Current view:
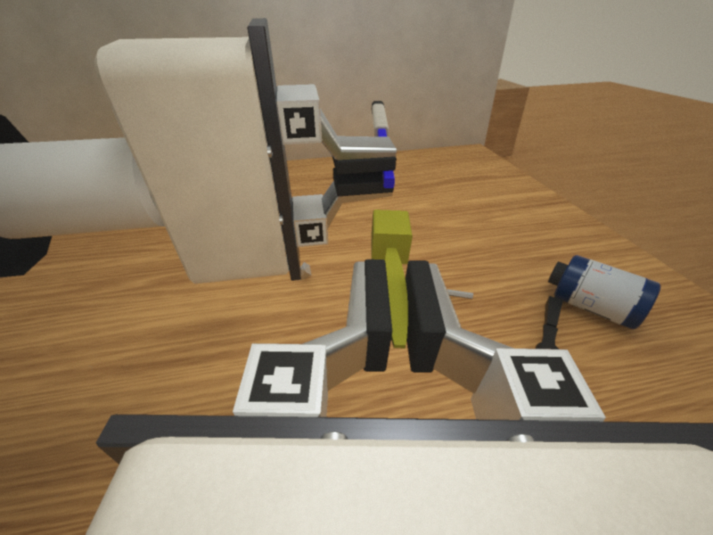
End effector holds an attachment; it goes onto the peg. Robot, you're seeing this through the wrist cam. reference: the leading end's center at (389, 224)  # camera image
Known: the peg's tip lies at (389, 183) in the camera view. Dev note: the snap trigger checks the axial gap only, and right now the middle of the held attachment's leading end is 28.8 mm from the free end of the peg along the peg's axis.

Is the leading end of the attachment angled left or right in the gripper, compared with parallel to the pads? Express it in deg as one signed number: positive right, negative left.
1

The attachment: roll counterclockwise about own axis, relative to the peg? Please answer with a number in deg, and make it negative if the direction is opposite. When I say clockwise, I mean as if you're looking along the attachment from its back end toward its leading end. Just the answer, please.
-2

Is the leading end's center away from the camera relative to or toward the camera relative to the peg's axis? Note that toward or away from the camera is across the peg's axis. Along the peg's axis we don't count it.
Away

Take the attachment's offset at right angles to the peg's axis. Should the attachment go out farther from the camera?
No

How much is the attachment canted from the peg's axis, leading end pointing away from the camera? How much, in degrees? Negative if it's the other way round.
1

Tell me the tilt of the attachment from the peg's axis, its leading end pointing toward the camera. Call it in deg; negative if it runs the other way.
-1

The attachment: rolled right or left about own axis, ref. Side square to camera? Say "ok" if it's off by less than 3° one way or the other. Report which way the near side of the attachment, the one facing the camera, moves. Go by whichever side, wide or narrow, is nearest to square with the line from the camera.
Right
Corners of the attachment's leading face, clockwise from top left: (373, 209), (408, 210), (404, 239), (370, 237)
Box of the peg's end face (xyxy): [383, 178, 395, 188]
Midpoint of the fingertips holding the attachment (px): (393, 281)
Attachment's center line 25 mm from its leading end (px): (392, 264)
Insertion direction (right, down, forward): [0.00, -0.67, 0.75]
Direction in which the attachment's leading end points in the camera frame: [0.02, -0.66, 0.75]
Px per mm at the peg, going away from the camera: 1.9
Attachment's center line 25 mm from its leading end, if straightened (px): (394, 265)
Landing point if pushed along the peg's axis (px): (384, 190)
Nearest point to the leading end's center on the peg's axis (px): (394, 217)
